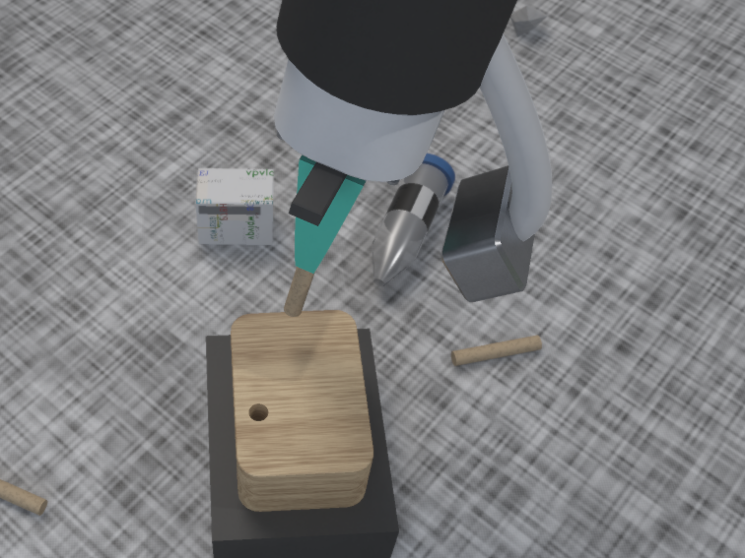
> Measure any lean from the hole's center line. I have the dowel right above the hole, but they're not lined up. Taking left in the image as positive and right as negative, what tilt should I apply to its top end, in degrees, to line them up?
10°
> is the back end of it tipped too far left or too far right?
right
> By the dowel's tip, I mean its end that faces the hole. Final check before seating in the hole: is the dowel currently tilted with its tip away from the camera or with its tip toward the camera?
It is tilted with its tip 8° toward the camera.
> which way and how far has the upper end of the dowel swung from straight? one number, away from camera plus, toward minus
+8°
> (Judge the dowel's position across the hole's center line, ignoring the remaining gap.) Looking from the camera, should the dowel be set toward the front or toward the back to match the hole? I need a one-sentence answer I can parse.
It should be set toward the front.
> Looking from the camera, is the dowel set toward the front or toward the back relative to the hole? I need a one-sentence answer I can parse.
It is set toward the back.
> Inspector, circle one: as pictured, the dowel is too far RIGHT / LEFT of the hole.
Right
